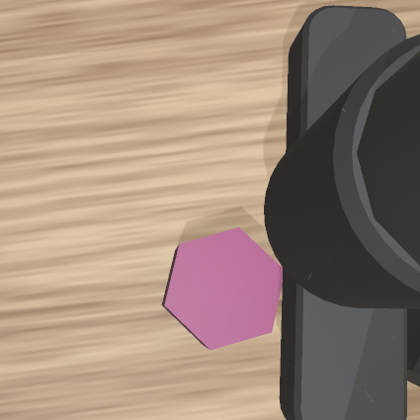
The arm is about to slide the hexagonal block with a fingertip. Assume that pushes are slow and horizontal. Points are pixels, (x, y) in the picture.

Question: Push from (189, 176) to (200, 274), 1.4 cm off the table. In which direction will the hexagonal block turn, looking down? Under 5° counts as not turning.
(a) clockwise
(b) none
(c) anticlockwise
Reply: c
